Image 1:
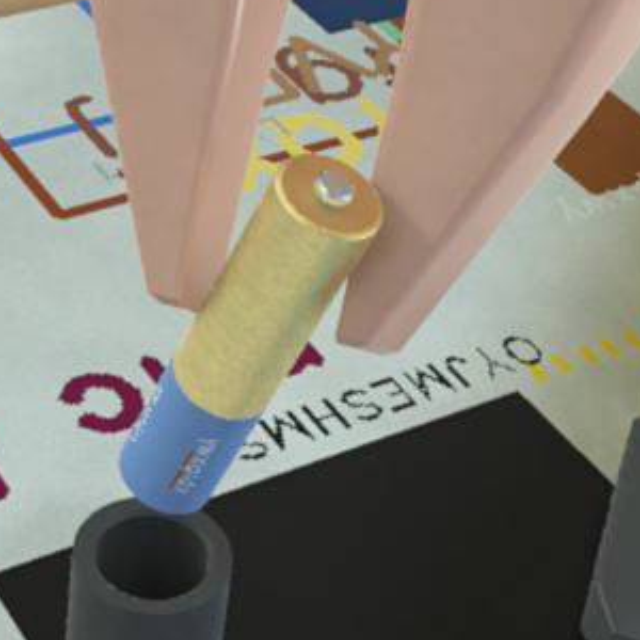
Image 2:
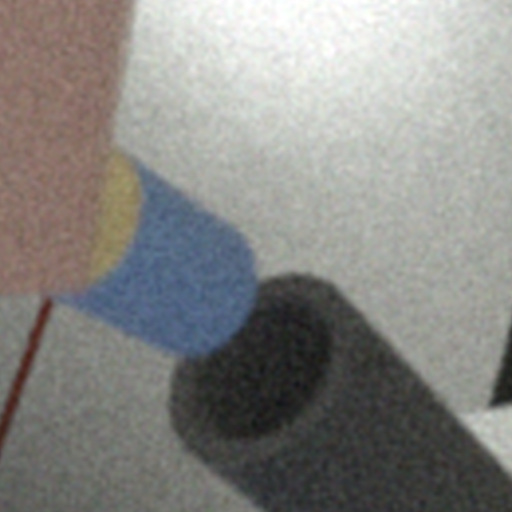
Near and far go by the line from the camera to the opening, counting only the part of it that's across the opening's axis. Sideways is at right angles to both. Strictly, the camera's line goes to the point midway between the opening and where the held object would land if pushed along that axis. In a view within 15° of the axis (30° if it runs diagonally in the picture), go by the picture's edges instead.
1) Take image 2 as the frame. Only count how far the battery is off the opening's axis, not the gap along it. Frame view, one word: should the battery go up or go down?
down
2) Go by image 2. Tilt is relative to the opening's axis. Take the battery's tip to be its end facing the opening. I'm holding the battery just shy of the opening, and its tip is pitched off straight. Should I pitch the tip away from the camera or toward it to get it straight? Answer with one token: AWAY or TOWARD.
TOWARD
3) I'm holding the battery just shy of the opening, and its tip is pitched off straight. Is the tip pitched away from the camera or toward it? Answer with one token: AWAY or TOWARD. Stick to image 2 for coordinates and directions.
AWAY
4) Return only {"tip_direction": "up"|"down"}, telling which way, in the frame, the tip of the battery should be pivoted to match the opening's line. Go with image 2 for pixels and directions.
{"tip_direction": "down"}
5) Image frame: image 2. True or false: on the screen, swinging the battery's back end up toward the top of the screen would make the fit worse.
False
